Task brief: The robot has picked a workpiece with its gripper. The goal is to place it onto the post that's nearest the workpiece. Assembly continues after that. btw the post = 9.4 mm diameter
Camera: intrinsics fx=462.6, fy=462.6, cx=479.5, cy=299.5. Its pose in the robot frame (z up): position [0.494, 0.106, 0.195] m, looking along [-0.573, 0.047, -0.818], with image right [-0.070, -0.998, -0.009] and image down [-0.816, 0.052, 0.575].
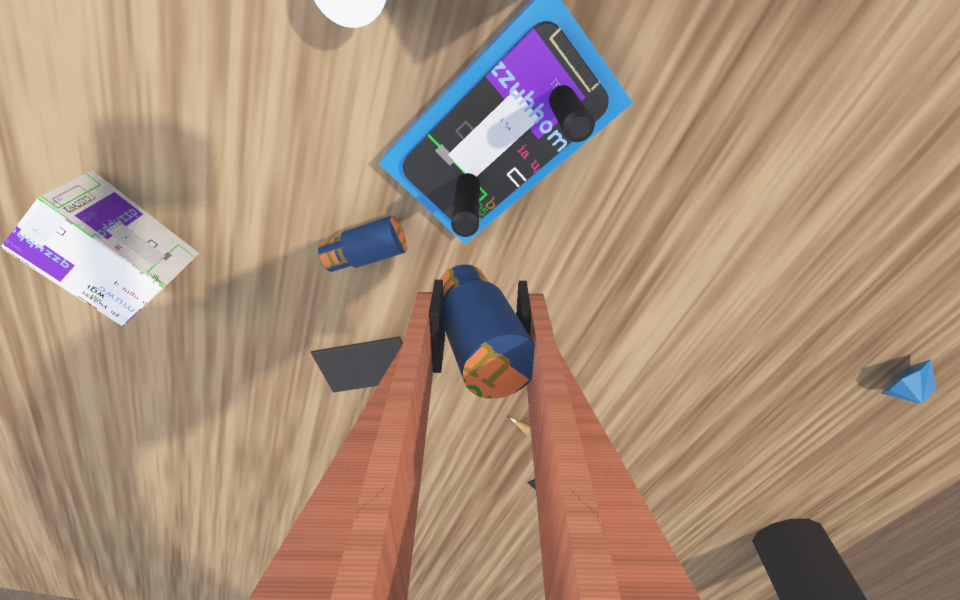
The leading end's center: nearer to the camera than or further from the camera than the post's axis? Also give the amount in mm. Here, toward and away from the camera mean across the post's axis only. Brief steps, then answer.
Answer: Leading end at [461, 286], post at [464, 226]
Gap along the axis ≈ 30.7 mm
Pushed straight on, it lands at [465, 236]
Its miss has a component of 9.8 px further from the camera
Scale that way ≈ 2.71 px/mm
Offset = 9.8 / 2.71 = 3.6 mm
So: 3.6 mm further
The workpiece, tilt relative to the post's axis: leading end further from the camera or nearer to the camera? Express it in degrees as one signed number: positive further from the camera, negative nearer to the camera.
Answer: 5
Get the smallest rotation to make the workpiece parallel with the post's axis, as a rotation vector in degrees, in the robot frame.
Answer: [-16, -2, 0]
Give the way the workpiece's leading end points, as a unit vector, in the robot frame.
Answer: [-0.04, 0.28, -0.96]
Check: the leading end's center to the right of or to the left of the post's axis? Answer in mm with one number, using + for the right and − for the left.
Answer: 0.5
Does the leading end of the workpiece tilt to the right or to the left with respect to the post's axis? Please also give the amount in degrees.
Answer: 16° left
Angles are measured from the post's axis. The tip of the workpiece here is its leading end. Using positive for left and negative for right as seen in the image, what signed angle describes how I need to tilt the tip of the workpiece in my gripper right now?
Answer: -16°
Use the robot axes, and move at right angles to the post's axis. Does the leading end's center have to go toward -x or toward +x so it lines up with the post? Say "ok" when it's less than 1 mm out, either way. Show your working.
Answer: Move to the right ≈ -0.5 mm, along [-0.16, -0.99, 0.00]
Move further from the camera ≈ -3.6 mm, along [-0.99, 0.16, 0.00]
x: -0.5 × -0.16 + -3.6 × -0.99 = 3.6 mm
So: +x
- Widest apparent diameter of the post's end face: 19 px
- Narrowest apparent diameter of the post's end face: 17 px
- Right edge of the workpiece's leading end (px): [486, 285]
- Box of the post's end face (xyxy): [455, 218, 474, 234]
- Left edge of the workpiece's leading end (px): [436, 288]
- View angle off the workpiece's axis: 33°
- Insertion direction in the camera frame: [0.01, -0.58, 0.82]
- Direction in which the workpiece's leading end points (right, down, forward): [-0.27, -0.51, 0.82]
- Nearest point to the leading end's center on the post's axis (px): [461, 275]
